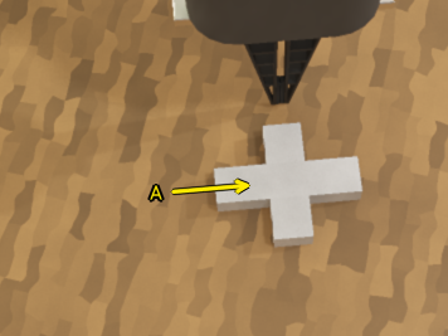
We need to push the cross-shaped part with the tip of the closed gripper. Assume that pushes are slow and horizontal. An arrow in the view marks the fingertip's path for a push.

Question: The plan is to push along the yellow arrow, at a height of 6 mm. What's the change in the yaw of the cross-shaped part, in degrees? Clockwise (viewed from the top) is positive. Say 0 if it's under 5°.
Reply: 0
